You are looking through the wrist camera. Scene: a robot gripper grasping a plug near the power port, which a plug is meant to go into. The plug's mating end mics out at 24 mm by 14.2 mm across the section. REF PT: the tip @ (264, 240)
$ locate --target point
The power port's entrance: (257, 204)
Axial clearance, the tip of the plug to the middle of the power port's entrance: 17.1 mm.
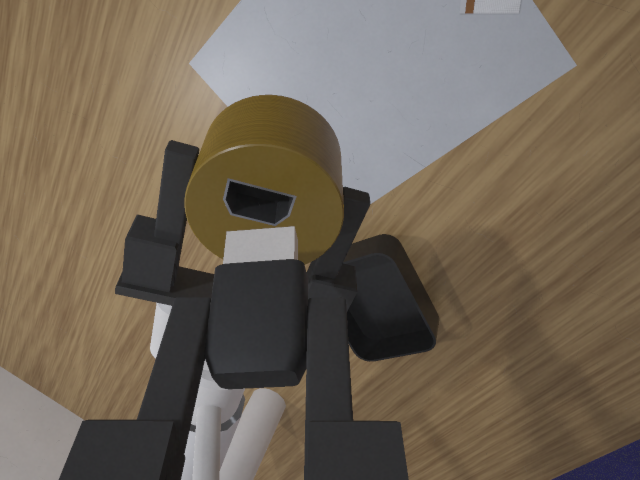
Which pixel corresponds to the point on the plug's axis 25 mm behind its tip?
(260, 302)
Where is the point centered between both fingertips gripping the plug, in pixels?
(260, 306)
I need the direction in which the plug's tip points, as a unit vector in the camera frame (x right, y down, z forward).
[-0.01, -0.82, 0.57]
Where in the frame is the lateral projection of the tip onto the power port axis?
(252, 232)
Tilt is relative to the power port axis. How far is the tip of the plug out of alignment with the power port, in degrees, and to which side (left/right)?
4 degrees, left
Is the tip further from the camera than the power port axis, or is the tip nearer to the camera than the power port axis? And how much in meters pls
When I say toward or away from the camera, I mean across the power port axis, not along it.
0.0026 m further
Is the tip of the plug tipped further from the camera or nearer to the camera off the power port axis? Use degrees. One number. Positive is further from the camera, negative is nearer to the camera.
-14
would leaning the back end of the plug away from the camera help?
no
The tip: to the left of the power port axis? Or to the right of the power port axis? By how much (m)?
0.0045 m right
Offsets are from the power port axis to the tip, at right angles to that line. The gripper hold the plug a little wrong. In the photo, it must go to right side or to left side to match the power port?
Left side
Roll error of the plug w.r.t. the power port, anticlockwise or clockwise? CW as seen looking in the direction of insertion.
anticlockwise
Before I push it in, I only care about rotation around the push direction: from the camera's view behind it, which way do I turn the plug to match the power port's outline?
Clockwise
